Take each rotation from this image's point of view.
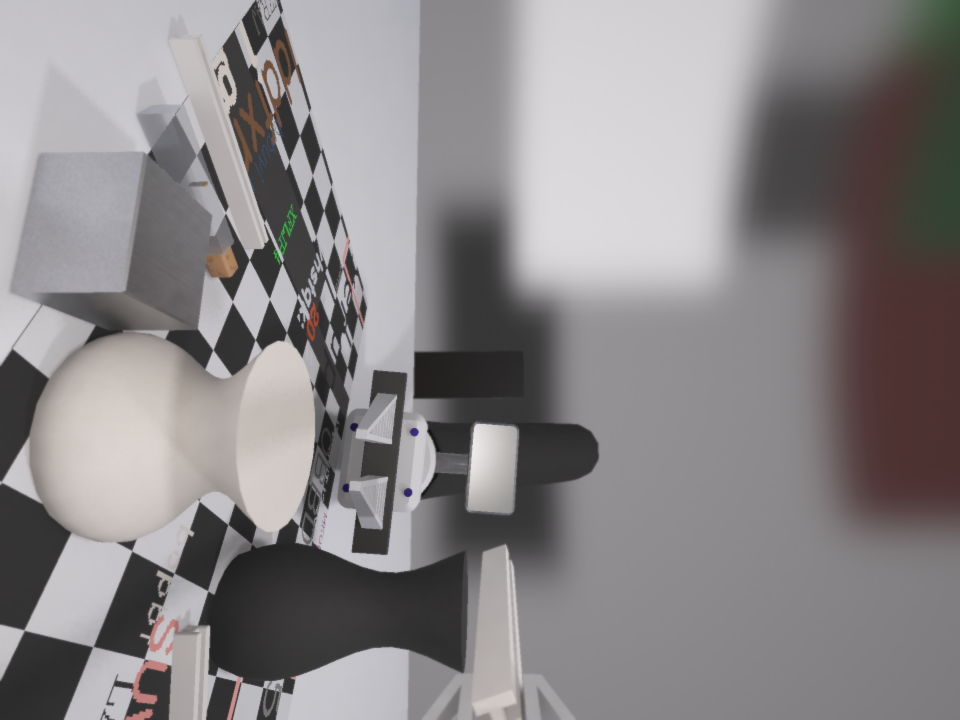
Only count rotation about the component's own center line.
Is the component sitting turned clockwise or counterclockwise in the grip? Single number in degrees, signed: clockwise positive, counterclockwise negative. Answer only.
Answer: -19
